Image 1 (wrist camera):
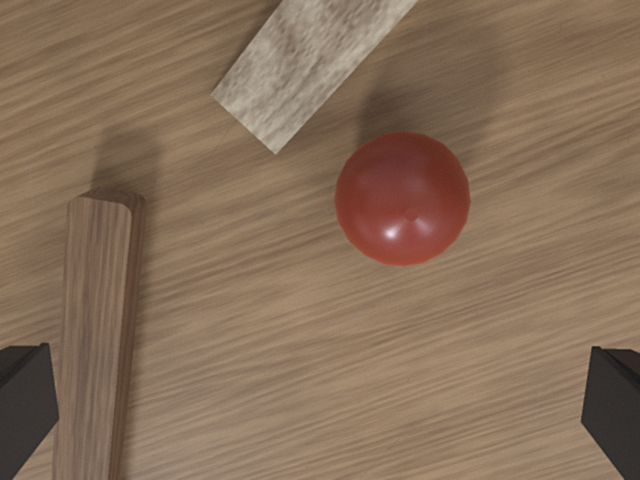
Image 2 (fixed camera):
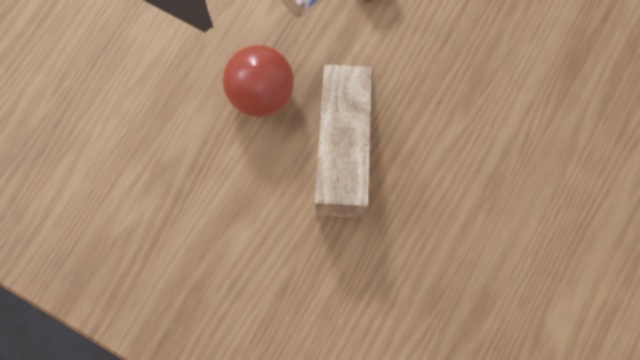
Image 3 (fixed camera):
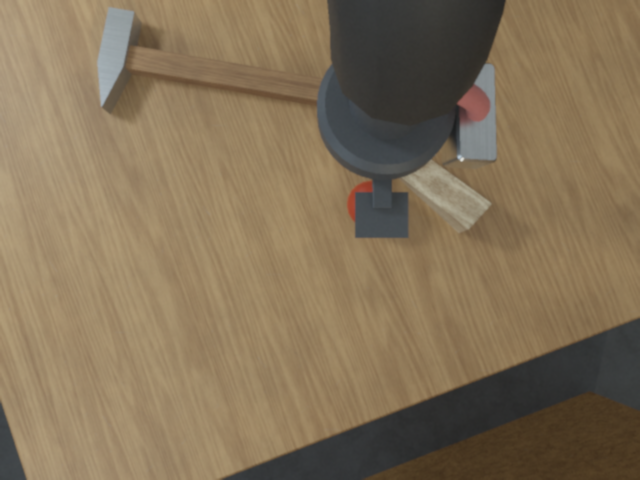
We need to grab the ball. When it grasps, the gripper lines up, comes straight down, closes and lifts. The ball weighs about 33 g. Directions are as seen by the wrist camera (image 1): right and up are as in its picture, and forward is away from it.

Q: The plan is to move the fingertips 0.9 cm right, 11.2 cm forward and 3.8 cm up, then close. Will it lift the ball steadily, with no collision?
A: Yes

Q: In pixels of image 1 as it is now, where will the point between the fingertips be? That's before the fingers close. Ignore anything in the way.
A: [344, 204]

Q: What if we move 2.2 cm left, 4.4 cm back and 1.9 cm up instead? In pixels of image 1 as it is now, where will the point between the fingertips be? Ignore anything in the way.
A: [81, 303]

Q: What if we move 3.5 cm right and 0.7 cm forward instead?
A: [511, 372]
